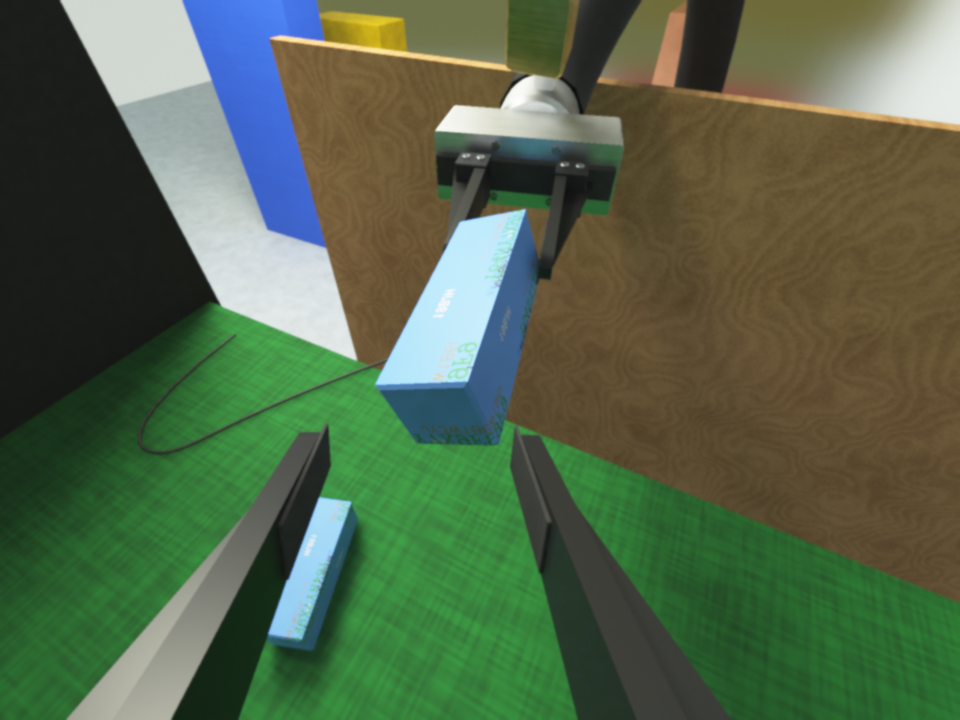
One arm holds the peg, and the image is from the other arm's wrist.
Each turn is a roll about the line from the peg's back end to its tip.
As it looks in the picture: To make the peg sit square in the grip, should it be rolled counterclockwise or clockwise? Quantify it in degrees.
clockwise, 19°
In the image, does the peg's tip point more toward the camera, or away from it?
toward
